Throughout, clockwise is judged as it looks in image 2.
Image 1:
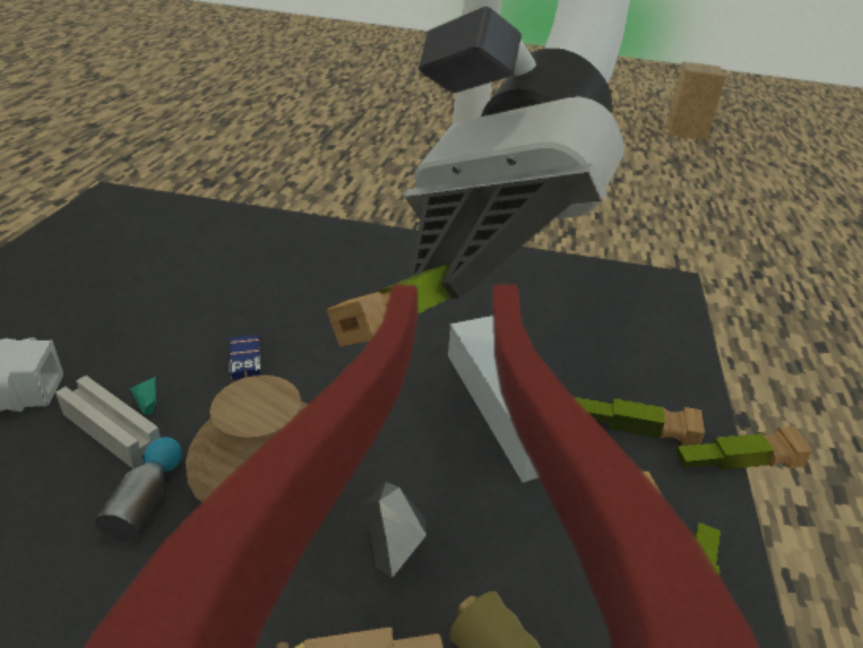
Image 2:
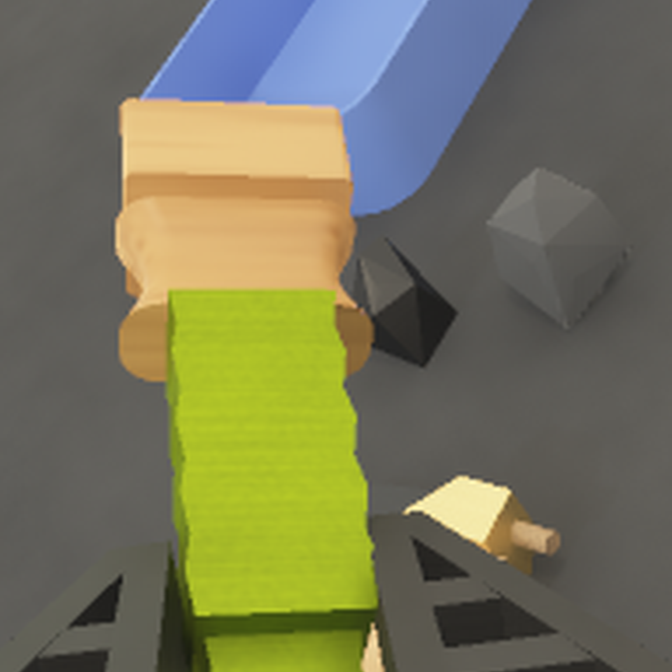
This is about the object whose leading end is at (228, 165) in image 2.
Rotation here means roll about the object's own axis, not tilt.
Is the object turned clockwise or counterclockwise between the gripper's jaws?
clockwise

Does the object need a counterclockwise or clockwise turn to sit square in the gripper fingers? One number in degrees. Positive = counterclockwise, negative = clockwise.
+10
